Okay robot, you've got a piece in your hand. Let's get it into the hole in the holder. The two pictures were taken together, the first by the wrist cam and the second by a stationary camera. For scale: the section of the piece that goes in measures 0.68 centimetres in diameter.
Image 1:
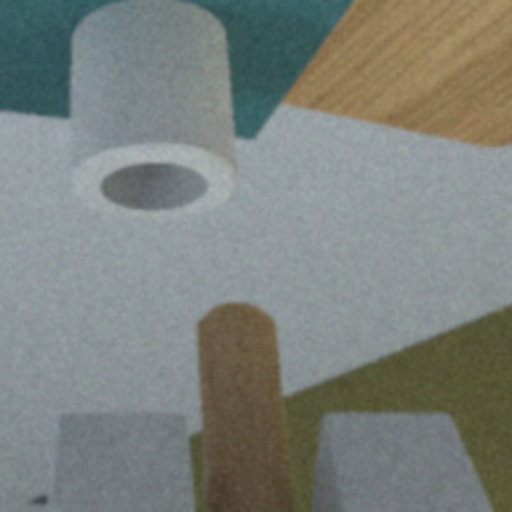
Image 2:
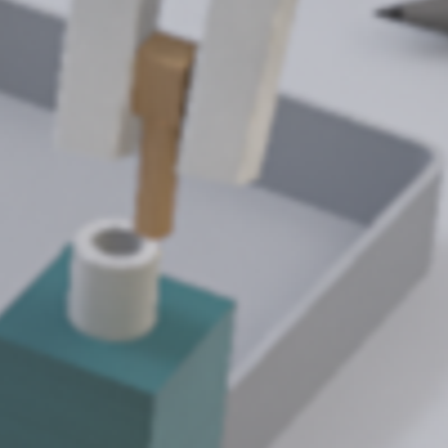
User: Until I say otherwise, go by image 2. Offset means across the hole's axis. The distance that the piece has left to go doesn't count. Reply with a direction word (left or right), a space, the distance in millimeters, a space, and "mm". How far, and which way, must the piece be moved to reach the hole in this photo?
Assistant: left 5.5 mm

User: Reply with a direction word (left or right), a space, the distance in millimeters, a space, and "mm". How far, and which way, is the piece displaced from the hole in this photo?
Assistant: right 5.5 mm

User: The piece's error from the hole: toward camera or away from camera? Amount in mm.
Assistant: Toward camera, 8.6 mm.

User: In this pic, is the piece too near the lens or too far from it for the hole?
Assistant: Too near

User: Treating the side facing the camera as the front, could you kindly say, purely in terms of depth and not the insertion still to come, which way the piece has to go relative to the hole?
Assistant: Toward the back
